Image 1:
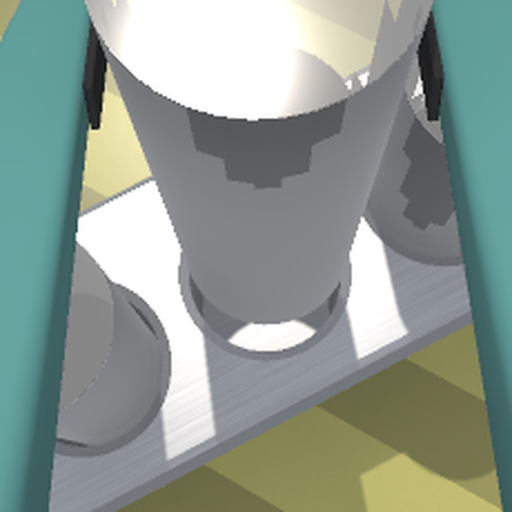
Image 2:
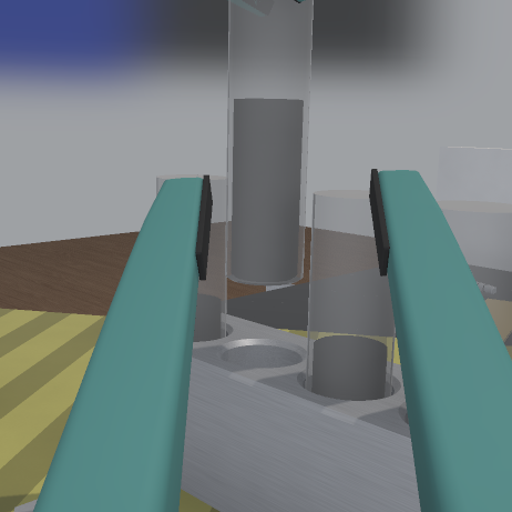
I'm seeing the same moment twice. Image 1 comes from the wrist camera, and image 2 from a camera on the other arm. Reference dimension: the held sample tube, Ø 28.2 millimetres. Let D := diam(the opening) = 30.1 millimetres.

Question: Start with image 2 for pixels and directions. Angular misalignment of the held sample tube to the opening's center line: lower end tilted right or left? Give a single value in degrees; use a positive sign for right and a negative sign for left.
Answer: 0
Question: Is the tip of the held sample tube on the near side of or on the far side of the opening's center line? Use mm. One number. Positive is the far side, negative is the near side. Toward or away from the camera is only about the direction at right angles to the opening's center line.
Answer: -0.4
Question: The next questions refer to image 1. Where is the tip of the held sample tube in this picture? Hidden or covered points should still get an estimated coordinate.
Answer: [265, 242]
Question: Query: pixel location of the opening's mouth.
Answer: [264, 272]
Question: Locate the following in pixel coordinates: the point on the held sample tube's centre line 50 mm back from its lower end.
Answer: [263, 164]
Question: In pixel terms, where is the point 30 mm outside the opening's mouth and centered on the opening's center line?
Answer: [263, 240]
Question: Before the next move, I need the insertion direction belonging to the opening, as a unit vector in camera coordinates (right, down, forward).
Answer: [0.08, 0.32, 0.94]
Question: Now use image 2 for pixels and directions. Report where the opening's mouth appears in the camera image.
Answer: [261, 352]
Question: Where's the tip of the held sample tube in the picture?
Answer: [263, 277]
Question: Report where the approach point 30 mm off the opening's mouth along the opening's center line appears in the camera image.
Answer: [263, 273]
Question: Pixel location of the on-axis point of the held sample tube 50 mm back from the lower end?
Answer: [267, 136]
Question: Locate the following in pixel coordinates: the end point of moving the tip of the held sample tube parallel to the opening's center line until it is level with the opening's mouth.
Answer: [262, 352]
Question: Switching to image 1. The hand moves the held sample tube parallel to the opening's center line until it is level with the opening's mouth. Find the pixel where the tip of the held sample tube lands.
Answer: [266, 272]
